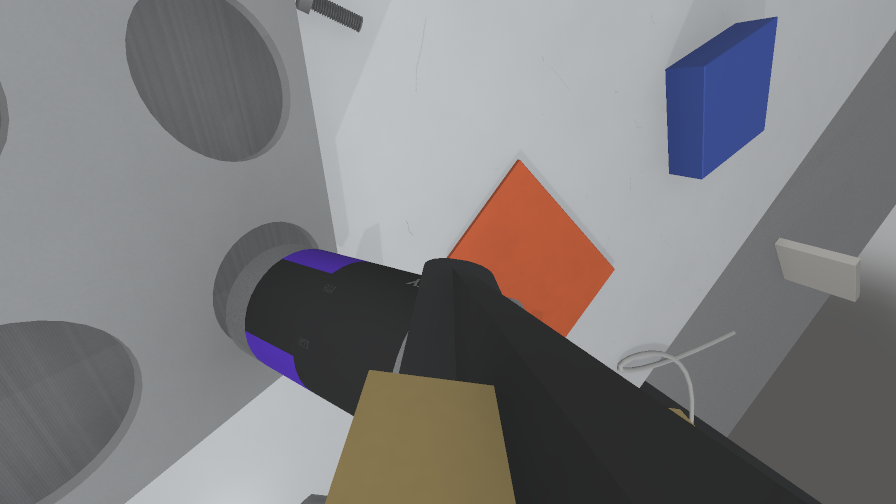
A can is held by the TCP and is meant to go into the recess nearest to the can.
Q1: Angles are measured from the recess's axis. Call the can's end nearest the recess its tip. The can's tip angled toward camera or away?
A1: away
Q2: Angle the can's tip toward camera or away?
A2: toward
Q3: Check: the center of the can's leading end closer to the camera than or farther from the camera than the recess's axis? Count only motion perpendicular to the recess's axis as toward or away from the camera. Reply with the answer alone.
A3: farther
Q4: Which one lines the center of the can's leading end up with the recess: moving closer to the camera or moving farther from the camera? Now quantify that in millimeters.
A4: closer, 3 mm
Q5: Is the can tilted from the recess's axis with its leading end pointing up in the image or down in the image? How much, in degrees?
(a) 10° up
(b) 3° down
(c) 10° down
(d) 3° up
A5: d
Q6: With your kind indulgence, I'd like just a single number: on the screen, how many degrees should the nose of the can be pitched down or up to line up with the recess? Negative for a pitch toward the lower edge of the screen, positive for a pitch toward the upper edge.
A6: -3°
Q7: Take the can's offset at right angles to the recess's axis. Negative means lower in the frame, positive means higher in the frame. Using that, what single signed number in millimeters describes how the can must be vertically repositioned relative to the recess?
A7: +5 mm
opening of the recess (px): (277, 284)
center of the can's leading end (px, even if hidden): (284, 299)
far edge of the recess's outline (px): (319, 297)
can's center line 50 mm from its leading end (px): (386, 340)
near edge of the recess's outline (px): (219, 266)
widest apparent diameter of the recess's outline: 131 px
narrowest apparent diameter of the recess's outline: 103 px
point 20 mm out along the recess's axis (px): (318, 295)
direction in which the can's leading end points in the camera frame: [-0.84, -0.17, 0.51]
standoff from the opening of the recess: 3 mm
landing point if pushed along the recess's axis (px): (277, 297)
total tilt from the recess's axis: 7°
